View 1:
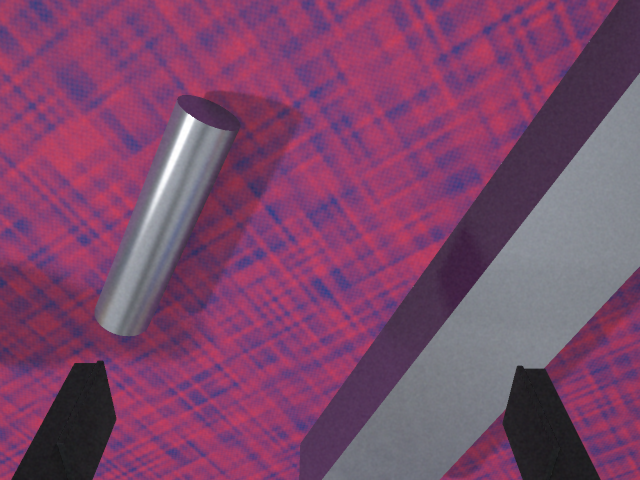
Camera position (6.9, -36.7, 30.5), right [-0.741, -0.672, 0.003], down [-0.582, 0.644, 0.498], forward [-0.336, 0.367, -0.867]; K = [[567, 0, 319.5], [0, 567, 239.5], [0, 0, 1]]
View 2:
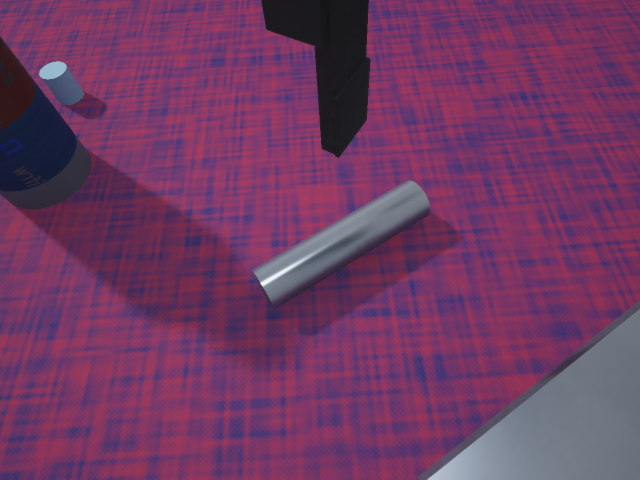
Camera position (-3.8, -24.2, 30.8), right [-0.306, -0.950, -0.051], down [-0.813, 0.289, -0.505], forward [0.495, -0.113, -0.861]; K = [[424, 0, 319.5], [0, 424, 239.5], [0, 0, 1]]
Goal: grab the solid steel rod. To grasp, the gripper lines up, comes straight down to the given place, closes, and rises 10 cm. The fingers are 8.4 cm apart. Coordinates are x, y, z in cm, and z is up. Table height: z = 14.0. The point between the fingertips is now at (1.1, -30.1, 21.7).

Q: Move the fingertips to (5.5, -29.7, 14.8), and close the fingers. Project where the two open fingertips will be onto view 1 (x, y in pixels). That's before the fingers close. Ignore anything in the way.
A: (47, 150) and (334, 155)

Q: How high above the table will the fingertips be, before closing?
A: 0.8 cm

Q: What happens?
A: It's held firmly, and lifts cleanly.

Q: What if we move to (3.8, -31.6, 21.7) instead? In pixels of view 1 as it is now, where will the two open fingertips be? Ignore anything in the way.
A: (30, 275) and (483, 281)

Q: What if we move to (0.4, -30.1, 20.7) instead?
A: (149, 373) and (514, 377)

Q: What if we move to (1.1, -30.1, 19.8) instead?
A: (135, 332) and (486, 337)

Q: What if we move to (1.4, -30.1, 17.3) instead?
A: (151, 267) and (454, 271)

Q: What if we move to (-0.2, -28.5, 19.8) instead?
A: (143, 395) and (467, 398)

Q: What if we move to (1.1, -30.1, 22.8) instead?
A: (93, 429) and (524, 434)
